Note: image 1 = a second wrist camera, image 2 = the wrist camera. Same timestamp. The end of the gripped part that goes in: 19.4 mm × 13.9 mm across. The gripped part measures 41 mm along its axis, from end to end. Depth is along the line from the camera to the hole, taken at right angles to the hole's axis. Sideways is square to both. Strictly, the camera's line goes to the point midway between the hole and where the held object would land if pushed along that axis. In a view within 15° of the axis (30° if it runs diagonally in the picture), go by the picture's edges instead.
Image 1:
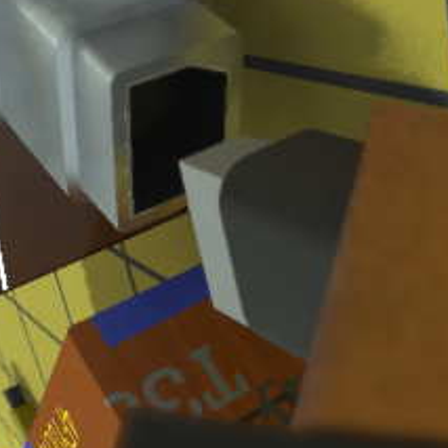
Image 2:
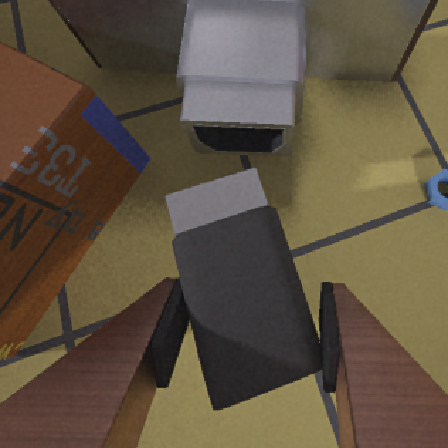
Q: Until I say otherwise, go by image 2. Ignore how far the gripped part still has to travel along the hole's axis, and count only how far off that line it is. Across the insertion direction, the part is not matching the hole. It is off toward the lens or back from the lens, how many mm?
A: Back from the lens, 1.8 mm.
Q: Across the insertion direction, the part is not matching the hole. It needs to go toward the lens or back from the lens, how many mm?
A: Toward the lens, 1.8 mm.
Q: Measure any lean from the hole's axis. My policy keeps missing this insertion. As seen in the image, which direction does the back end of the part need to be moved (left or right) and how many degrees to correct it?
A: Left, 20 degrees
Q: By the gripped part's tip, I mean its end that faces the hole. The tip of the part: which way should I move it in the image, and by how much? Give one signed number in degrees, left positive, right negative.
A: -20°
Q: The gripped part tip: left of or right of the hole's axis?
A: Left
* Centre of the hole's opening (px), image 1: (179, 135)
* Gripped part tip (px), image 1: (242, 213)
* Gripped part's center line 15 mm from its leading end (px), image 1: (324, 248)
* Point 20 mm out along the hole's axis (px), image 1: (280, 226)
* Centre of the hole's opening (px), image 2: (240, 140)
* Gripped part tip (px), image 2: (216, 189)
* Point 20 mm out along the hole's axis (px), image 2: (233, 225)
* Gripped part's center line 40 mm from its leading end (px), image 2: (270, 379)
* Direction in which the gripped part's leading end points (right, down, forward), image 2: [-0.32, -0.90, 0.31]
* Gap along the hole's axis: 11.8 mm
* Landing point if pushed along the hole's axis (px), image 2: (221, 141)
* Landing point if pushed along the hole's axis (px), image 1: (186, 162)
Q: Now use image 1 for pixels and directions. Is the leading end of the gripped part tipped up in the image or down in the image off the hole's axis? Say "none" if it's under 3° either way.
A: Down
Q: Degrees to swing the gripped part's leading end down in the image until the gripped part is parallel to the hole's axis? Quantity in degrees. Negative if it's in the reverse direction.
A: -12
